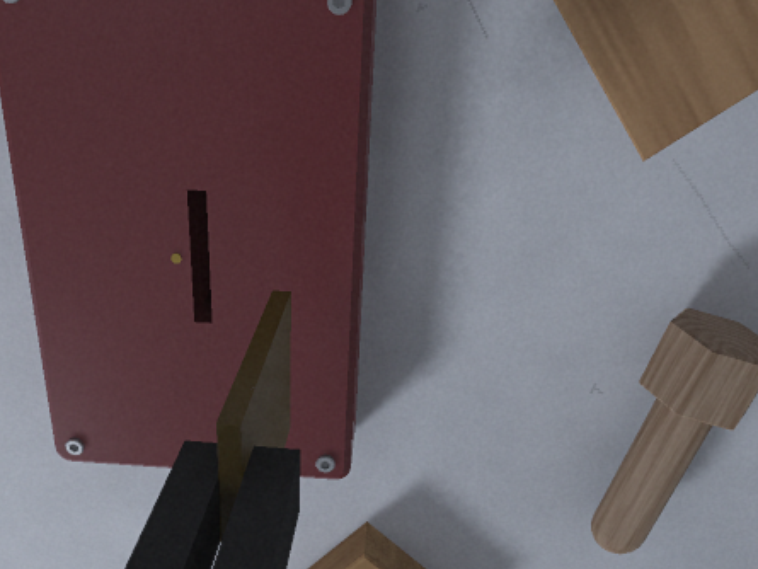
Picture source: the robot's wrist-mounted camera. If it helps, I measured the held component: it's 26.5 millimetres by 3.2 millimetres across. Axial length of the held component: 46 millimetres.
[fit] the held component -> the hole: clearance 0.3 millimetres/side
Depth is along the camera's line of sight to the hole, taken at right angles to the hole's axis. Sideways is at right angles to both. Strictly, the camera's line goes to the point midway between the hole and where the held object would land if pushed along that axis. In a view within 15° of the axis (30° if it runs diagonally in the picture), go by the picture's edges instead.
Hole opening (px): (200,259)
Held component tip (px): (281,361)
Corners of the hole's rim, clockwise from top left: (186,189), (206,190), (212,323), (194,322)
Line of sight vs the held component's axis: 27°
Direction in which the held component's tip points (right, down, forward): [0.11, -0.51, 0.86]
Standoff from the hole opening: 24.8 mm
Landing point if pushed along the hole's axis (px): (297,305)
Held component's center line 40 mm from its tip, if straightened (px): (245,492)
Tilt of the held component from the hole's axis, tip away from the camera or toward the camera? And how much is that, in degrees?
Away, 1°
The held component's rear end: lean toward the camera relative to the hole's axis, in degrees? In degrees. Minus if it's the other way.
1
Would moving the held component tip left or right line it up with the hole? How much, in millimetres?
Left, 20.9 mm
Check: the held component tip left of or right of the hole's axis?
Right
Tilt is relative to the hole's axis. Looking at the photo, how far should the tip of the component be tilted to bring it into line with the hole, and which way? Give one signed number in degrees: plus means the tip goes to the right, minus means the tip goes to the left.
-2°
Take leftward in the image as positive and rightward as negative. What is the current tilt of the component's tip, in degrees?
-2°
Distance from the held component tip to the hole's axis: 21.0 mm
